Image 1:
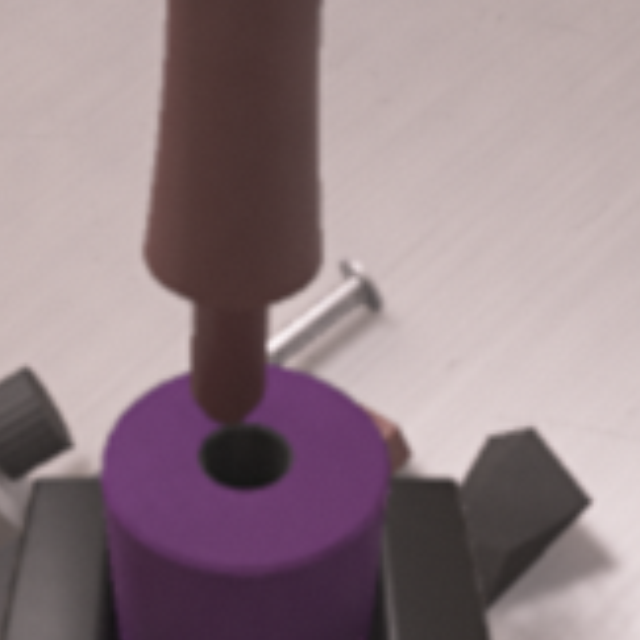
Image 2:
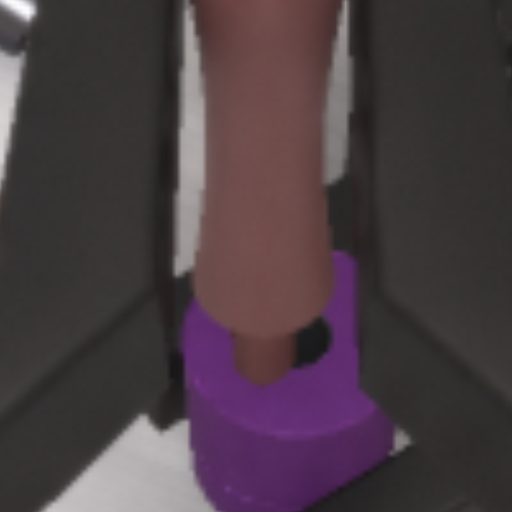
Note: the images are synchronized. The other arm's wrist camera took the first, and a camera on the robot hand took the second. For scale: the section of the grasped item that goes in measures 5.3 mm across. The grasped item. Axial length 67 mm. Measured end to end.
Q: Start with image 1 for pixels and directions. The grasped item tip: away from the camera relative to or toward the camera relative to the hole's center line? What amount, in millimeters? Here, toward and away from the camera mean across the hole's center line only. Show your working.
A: Image 1: leading end at x=227, y=408, hole at x=245, y=455
Image 2: leading end at x=262, y=369, hole at x=295, y=335
Let g be the gap along the axis, d the offset away from image 1's camera, and s the offset to the right in image 1
s ≈ -1.3 mm
In image 1 it looks 3.3 mm out along the axis: 0.69 g + 0.72 d + 0.01 s = 3.3
In image 2 it looks -3.1 mm out along the axis: 0.5 g - 0.53 d + 0.69 s = -3.1
Solving: g = 0.2 mm, d = 4.4 mm
So: Away, 4.4 mm

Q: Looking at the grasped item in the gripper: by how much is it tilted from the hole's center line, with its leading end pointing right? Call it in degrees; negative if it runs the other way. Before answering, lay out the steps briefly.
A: Leading end at x=227, y=408
30 mm back along its center line: x=242, y=28
If it were straight, that would be at x=223, y=21
The difference has a component of 19.1 px right
At about 18.22 px/mm, that's 19.1 / 18.22 = 1.0 mm
Its back end leans asin(1.0 / 30) = 2° that way, so its leading end points left
So: -2
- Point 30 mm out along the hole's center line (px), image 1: x=247, y=61
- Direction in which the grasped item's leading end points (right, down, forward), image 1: [-0.04, 0.65, 0.76]
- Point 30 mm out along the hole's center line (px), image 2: x=303, y=129
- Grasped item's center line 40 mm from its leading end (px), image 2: x=266, y=59
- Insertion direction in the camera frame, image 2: [-0.02, 0.74, 0.68]
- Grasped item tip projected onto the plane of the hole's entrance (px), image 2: x=262, y=370
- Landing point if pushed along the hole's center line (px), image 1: x=227, y=410
